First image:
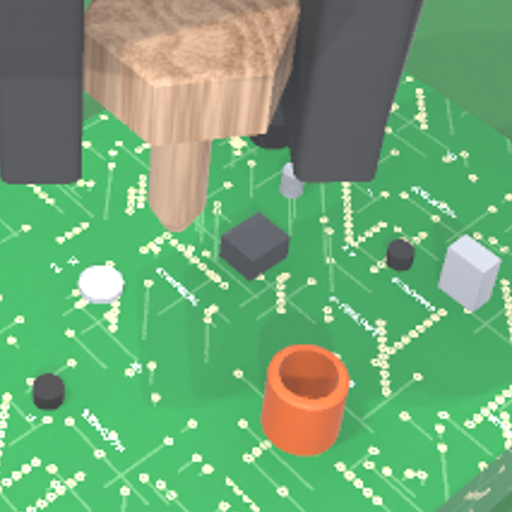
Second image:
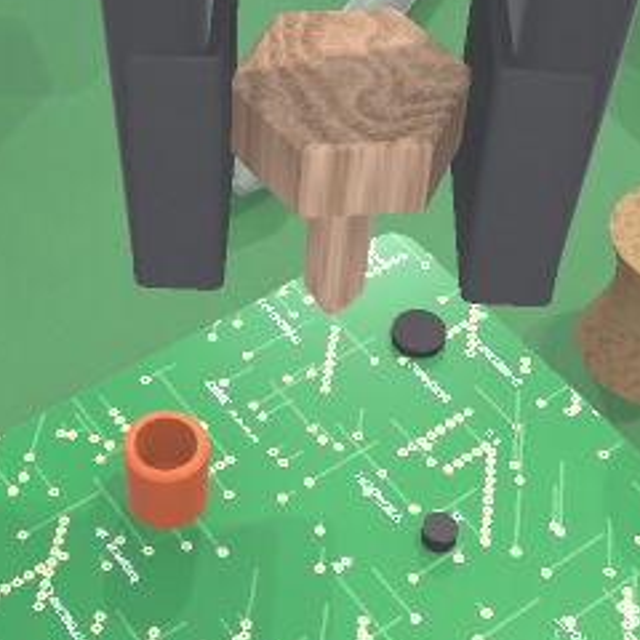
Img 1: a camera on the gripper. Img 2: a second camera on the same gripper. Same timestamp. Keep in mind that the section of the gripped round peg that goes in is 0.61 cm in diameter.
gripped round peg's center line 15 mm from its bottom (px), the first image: (182, 122)
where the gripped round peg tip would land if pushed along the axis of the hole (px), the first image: (163, 370)
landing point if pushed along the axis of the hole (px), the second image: (320, 457)
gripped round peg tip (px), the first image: (175, 223)
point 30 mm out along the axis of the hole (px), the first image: (341, 197)
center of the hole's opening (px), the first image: (309, 374)
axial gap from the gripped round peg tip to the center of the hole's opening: 26 mm
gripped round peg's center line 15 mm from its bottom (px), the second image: (341, 195)
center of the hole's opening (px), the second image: (165, 443)
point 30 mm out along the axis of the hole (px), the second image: (159, 260)
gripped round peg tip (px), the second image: (332, 304)
